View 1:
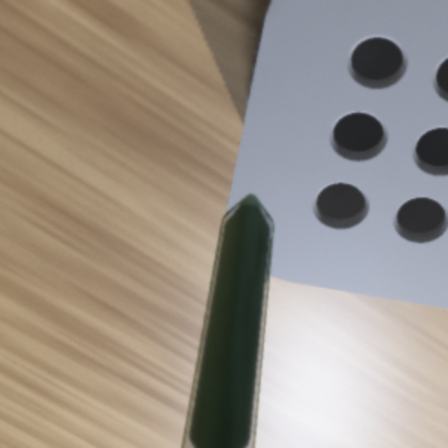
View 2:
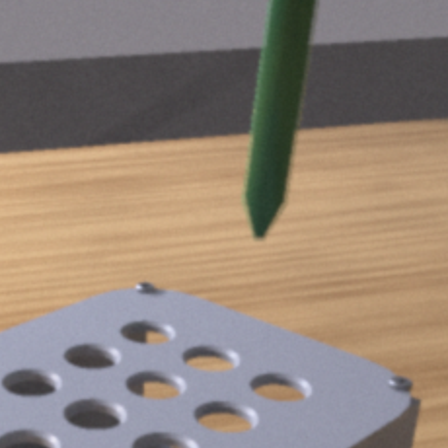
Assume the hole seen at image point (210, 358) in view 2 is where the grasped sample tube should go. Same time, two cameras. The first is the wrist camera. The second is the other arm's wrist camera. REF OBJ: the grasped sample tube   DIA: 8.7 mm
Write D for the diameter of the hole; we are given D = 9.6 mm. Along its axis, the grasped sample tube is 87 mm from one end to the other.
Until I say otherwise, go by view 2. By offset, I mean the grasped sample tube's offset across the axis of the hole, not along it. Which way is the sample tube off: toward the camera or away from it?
Away from the camera, 17.2 mm.
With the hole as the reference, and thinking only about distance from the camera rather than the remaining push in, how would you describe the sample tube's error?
Further from the camera than the target
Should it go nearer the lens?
Yes
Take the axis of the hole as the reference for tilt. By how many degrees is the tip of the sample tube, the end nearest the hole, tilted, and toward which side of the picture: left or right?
2° to the left
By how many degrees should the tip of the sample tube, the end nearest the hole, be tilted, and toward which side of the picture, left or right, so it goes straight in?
2° to the right
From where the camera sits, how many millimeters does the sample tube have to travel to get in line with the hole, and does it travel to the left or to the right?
6.9 mm, to the left
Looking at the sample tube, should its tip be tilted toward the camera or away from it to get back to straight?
toward
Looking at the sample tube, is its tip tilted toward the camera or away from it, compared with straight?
away
